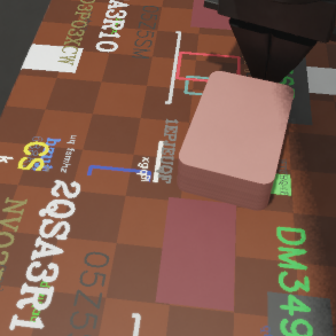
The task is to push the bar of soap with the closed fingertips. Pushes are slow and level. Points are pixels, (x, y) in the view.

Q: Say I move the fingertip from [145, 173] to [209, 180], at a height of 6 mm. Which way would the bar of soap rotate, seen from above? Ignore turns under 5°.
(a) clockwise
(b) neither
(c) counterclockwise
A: c
